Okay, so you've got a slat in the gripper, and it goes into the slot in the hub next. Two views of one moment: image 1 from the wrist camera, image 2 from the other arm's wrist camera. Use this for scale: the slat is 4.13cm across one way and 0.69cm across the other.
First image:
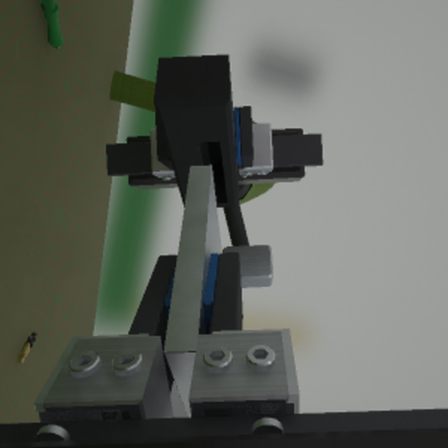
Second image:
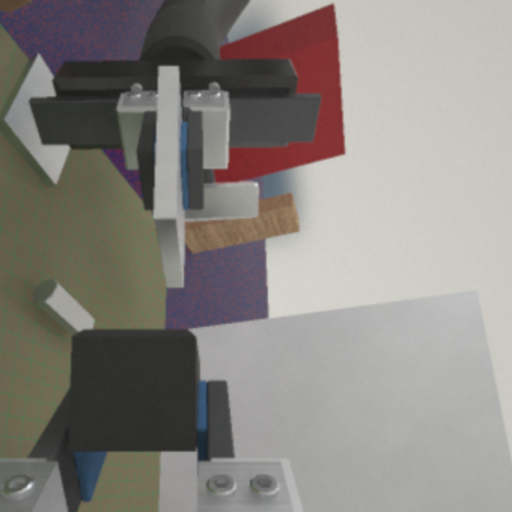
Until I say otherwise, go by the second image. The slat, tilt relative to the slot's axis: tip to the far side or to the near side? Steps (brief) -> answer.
Tip at (170, 257)
50 mm back along its center line: (172, 147)
If it were straight, that would be at (172, 123)
The difference has a component of 20.7 px to the far side
At about 1.74 px/mm, that's 20.7 / 1.74 = 11.9 mm
Its rear end leans asin(11.9 / 50) = 14° that way, so its tip points to the near side
Answer: near side

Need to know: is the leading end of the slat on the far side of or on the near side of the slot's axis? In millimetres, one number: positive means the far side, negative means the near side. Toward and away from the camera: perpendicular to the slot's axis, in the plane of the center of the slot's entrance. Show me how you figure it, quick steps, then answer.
The second image: tip at (170, 257), slot at (164, 344)
The first image: tip at (207, 212), slot at (214, 175)
Let g be the gap along the axis, d the offset away from the second image's camera, and s the offset to the right in the second image
s ≈ 1.6 mm
In the second image it looks 30.1 mm out along the axis: 0.99 g - 0.14 d = 30.1
In the first image it looks 13.0 mm out along the axis: 0.78 g - 0.62 d - 0.12 s = 13.0
Solving: g = 33.3 mm, d = 20.6 mm
Answer: +20.6

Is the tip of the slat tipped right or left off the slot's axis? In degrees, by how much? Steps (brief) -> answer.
Tip at (170, 257)
50 mm back along its center line: (172, 147)
If it were straight, that would be at (172, 123)
The difference has a component of 1.1 px right
At about 2.68 px/mm, that's 1.1 / 2.68 = 0.4 mm
Its rear end leans asin(0.4 / 50) = 0° that way
Answer: 0°
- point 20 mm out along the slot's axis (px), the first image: (214, 213)
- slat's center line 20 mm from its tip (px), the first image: (204, 254)
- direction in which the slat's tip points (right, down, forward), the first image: [-0.02, -0.70, 0.72]
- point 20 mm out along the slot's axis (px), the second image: (165, 277)
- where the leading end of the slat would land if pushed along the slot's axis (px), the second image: (170, 353)
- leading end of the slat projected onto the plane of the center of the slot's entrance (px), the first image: (208, 143)

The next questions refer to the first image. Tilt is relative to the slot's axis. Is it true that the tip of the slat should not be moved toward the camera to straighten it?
No

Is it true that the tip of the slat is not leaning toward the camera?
Yes
